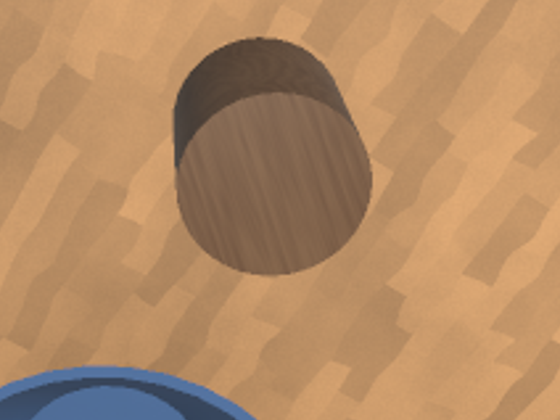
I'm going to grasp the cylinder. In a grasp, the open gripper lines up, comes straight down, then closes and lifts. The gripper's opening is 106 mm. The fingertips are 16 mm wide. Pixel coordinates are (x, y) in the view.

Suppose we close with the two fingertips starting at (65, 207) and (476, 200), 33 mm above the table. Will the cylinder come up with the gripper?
Yes.
